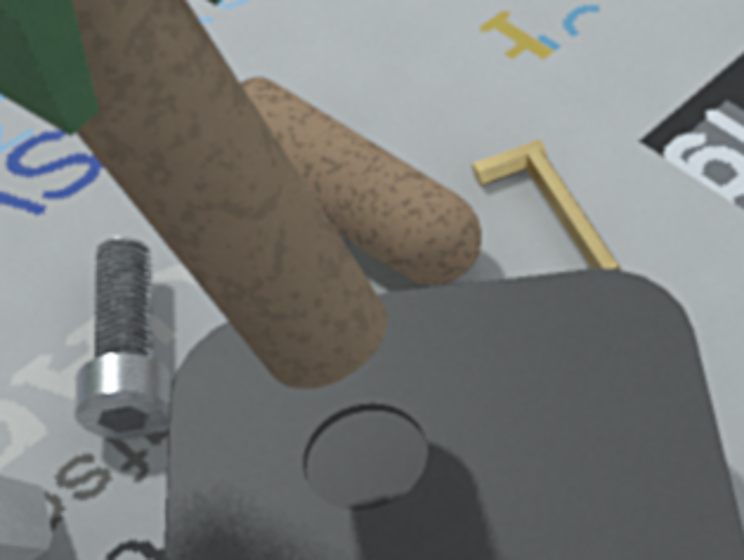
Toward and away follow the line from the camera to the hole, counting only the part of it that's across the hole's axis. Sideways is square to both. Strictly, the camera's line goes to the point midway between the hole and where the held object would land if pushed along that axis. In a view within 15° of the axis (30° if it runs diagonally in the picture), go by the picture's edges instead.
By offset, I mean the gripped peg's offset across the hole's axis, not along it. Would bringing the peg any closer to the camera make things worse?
No

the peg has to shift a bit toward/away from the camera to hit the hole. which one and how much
toward, 5.8 mm

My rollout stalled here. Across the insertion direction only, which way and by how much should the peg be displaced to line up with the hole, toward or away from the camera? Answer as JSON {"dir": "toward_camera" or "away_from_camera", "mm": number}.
{"dir": "toward_camera", "mm": 5.8}

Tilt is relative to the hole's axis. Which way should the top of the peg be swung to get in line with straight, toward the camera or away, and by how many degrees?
Toward the camera, 12°

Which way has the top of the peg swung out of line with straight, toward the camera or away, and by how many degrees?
Away from the camera, 12°

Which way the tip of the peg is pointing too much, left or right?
It points too much to the right.
